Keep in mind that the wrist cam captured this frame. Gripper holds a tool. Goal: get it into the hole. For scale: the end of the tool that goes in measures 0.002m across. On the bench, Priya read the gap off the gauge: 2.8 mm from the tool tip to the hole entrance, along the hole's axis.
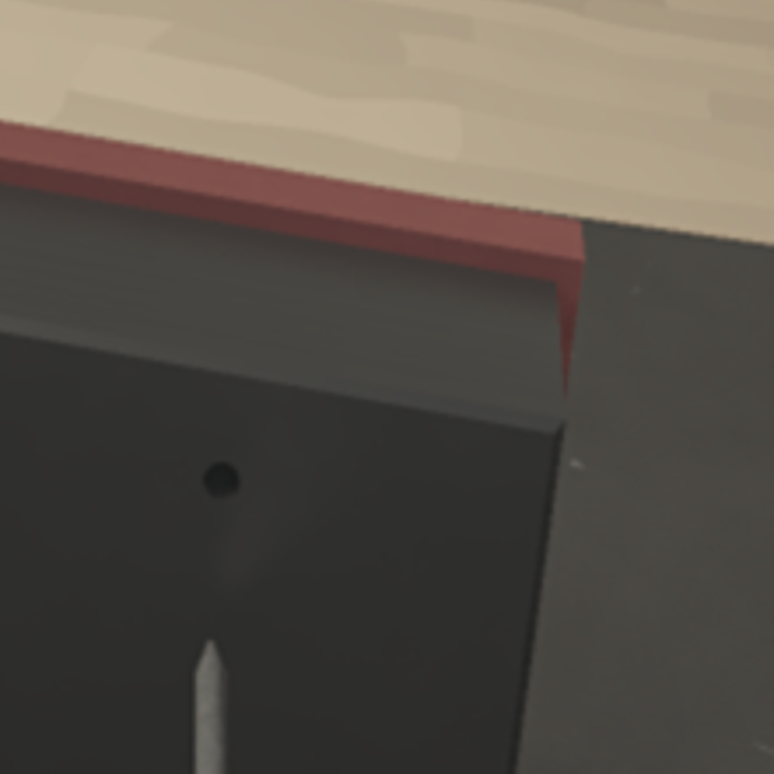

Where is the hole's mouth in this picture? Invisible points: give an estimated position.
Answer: (221, 480)

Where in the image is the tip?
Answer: (210, 642)

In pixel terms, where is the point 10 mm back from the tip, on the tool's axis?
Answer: (211, 755)

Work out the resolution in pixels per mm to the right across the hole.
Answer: 13.5

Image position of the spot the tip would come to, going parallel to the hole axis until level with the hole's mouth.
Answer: (218, 615)

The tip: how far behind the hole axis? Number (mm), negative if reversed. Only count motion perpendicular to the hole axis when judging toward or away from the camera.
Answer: +9

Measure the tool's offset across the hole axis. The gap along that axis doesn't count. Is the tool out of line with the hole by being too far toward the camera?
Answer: No

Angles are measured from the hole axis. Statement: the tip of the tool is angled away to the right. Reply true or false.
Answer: false
